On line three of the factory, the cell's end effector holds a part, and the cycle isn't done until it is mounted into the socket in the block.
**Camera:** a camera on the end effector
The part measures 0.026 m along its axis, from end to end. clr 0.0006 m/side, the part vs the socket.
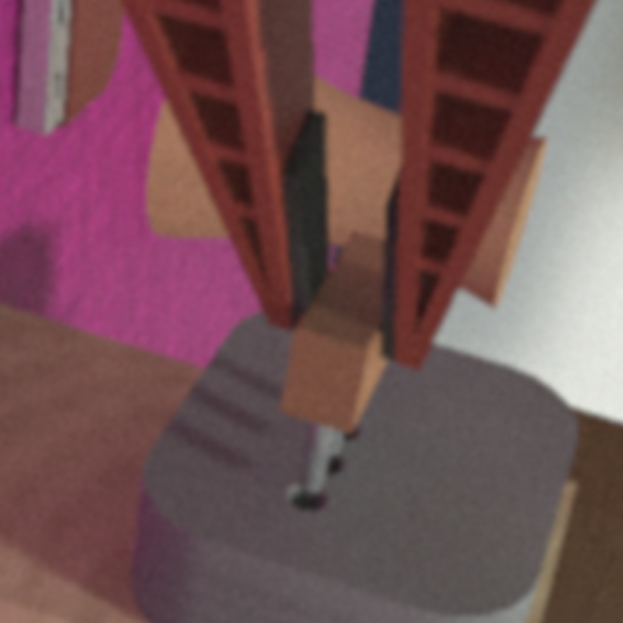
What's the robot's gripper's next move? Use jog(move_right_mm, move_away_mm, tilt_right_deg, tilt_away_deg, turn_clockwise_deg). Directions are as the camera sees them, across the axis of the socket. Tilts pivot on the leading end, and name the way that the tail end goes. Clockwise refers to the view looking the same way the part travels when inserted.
jog(0.0, 0.1, 0, 0, 0)
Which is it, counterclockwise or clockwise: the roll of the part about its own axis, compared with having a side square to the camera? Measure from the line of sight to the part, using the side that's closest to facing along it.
clockwise
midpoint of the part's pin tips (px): (328, 448)
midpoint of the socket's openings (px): (325, 461)
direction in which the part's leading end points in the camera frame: [-0.17, 0.79, 0.58]
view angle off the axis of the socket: 51°
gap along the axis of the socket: 2.3 mm
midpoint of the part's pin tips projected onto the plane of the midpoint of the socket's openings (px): (325, 462)
